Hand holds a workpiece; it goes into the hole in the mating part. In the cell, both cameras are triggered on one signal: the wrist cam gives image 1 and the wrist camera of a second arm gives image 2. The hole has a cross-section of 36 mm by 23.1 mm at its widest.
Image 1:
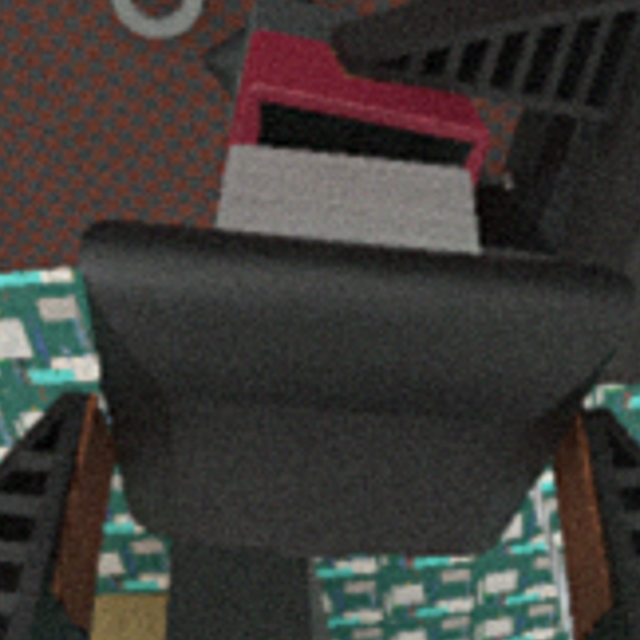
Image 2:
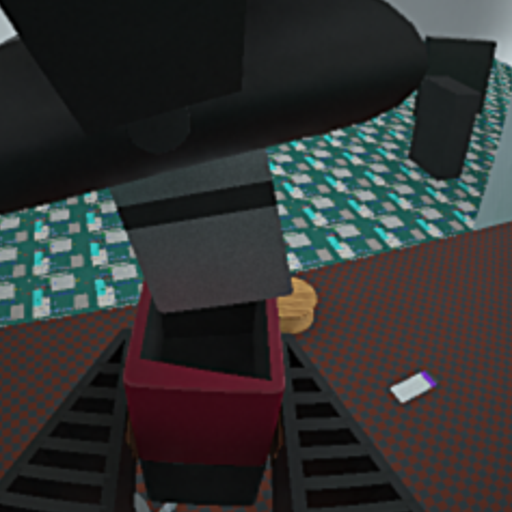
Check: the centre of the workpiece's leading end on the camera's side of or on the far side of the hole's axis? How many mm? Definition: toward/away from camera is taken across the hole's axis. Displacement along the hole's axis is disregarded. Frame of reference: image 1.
camera's side, 2.2 mm
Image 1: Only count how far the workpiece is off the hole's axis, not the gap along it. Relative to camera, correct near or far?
Far
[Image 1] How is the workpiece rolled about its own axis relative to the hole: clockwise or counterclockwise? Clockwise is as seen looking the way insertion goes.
counterclockwise
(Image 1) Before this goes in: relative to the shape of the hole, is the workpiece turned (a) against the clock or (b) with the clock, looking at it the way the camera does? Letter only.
a
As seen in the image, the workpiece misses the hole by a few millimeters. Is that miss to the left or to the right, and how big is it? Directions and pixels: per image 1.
To the left, 2.3 mm
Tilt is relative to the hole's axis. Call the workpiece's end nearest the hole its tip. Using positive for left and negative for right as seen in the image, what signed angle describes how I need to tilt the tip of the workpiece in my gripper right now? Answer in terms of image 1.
7°
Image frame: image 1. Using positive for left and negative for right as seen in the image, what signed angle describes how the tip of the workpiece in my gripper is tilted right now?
-7°
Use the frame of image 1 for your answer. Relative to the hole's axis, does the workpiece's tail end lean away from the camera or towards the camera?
away
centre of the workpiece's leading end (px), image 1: (342, 207)
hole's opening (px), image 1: (353, 183)
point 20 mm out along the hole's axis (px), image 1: (364, 248)
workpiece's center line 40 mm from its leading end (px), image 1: (336, 433)
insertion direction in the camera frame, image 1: [-0.13, -0.48, 0.87]
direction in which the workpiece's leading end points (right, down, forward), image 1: [-0.03, -0.69, 0.72]
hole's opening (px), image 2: (208, 305)
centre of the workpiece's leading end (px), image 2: (216, 252)
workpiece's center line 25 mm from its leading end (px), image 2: (181, 130)
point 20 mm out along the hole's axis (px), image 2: (211, 222)
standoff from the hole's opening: 11.1 mm
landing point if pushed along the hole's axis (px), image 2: (214, 296)
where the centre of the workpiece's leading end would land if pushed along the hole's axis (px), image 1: (337, 174)
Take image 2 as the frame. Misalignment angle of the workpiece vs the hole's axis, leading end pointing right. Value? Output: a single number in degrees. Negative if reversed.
15
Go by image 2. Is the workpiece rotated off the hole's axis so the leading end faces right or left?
right
